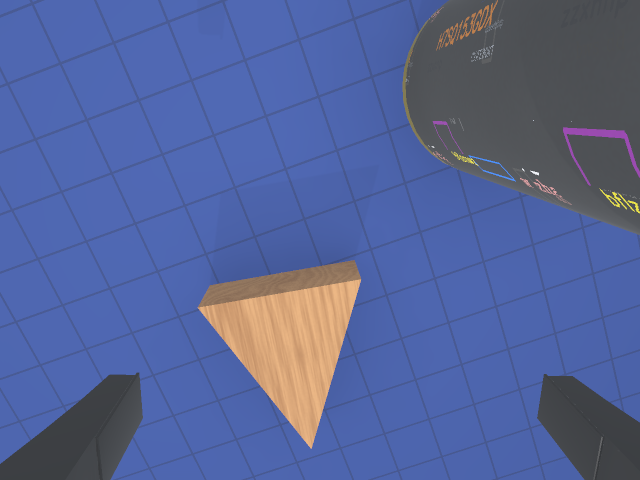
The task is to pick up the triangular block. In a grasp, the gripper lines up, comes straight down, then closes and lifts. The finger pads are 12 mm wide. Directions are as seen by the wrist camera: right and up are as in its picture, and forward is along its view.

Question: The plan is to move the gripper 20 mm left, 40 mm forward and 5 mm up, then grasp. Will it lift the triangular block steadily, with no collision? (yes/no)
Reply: yes

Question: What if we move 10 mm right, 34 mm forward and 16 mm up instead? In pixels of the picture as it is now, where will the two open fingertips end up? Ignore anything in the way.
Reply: (216, 303) and (520, 306)

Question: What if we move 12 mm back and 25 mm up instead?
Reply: (119, 288) and (565, 292)
